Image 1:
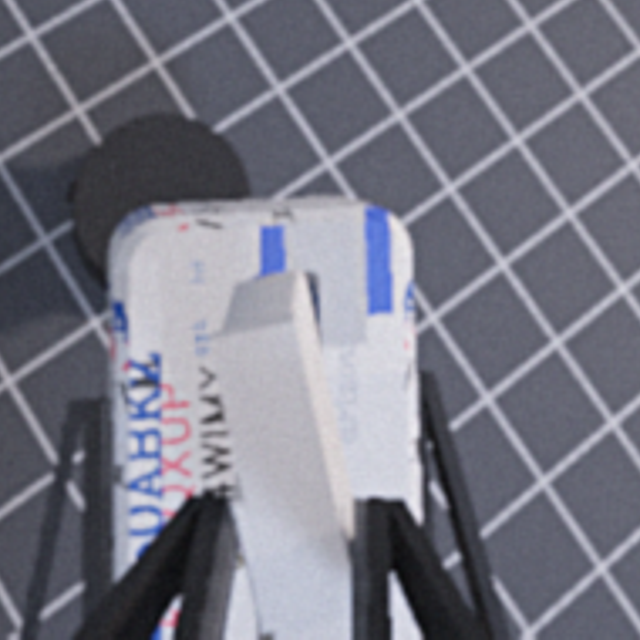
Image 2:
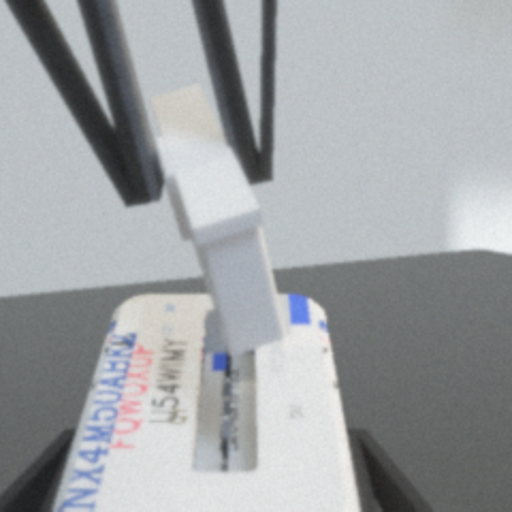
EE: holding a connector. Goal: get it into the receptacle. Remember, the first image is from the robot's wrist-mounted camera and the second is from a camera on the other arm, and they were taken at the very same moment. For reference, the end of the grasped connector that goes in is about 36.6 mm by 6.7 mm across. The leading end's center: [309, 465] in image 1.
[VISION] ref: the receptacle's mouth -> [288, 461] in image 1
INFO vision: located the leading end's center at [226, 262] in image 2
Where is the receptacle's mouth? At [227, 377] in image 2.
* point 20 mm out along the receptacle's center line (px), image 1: [324, 517]
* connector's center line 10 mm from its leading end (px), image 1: [305, 516]
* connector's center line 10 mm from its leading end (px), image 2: [209, 194]
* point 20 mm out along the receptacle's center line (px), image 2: [227, 227]
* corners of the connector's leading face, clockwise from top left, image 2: [180, 204], [223, 190], [287, 339], [229, 359]
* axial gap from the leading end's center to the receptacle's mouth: 14.1 mm
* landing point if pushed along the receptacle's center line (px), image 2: [226, 365]
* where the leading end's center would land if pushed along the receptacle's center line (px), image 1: [285, 430]
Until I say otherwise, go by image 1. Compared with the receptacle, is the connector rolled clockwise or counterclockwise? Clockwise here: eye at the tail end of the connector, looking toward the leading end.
counterclockwise
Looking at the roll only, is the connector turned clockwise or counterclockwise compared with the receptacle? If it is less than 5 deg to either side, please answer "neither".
counterclockwise
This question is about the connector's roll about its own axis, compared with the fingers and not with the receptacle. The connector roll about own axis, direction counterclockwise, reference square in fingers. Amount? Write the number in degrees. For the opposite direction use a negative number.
+13.9
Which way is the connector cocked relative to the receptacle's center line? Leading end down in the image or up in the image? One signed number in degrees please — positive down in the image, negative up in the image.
-10.3
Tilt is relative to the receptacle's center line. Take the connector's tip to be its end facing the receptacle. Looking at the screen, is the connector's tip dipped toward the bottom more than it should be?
No
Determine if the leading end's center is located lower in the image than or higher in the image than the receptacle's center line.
higher
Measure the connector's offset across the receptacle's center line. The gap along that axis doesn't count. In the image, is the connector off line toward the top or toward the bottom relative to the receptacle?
Toward the top
